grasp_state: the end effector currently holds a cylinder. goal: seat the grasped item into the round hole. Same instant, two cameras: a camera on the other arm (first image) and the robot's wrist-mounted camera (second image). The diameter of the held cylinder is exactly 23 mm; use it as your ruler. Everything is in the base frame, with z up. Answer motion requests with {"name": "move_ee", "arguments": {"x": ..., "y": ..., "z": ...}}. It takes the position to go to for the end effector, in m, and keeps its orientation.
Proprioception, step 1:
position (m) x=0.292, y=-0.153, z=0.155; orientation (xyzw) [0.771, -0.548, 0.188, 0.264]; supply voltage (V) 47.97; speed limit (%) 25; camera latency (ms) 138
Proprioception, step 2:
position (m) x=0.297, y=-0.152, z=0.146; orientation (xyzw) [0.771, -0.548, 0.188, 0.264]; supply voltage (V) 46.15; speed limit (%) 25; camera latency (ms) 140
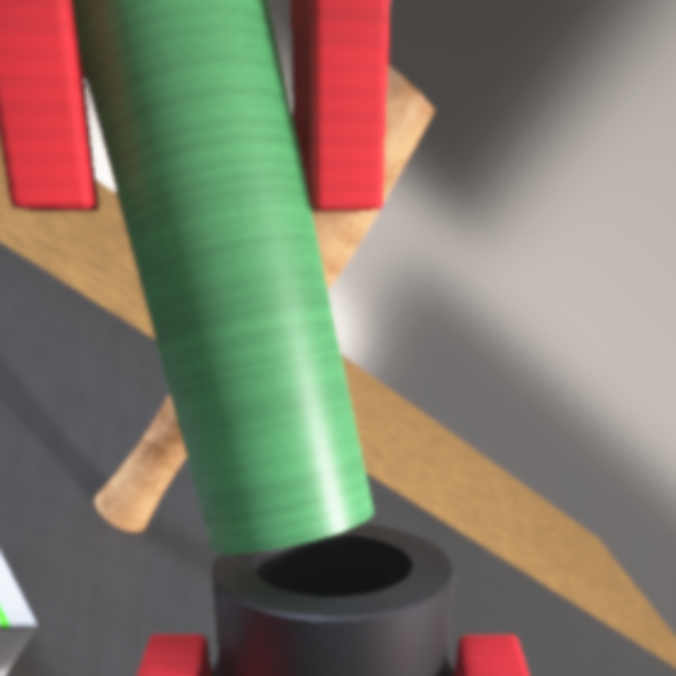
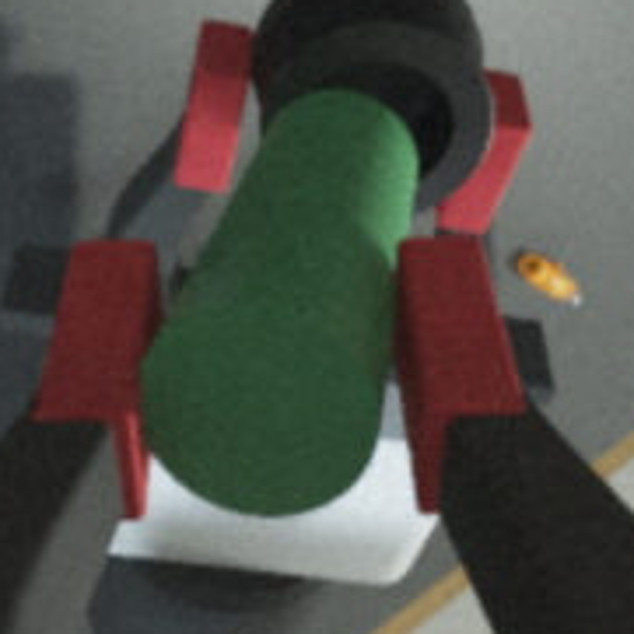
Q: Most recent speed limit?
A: 25%

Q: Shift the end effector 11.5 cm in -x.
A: {"name": "move_ee", "arguments": {"x": 0.182, "y": -0.152, "z": 0.146}}
